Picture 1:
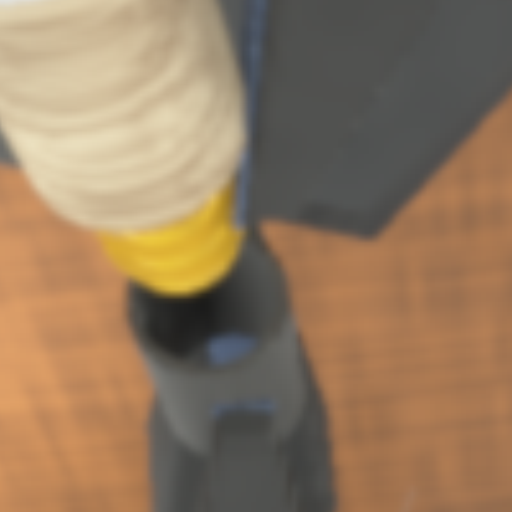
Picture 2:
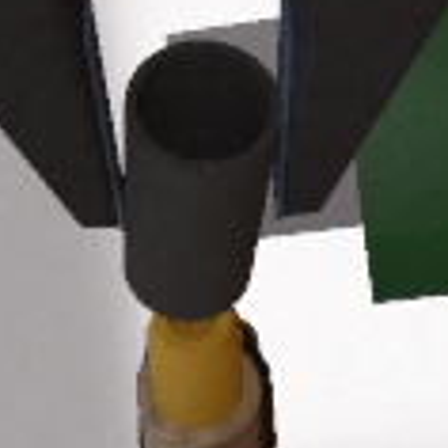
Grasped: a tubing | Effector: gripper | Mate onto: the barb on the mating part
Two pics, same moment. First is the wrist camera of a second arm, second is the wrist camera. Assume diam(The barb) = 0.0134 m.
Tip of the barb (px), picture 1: [181, 238]
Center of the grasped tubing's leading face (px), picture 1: [206, 298]
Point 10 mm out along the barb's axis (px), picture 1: [200, 282]
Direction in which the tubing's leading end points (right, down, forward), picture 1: [-0.17, -0.30, -0.94]
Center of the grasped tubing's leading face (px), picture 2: [187, 264]
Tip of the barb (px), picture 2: [192, 318]
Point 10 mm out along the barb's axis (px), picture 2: [189, 280]
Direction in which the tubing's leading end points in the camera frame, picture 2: [-0.06, 0.43, 0.90]
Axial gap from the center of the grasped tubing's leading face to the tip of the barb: 14 mm
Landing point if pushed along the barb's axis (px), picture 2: [192, 318]
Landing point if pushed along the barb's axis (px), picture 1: [180, 238]

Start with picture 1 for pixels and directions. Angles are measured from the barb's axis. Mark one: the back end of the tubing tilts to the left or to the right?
left

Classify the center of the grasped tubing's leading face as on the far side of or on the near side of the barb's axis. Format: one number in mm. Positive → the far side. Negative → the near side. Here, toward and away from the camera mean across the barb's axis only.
0

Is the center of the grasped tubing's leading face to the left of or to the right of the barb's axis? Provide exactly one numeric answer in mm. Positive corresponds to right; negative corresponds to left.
0

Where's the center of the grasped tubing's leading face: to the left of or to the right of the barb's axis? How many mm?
0 mm

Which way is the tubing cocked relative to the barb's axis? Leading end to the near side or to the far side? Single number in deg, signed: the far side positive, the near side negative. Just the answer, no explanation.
-6

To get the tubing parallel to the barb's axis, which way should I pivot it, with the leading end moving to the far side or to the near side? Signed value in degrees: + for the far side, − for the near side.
6
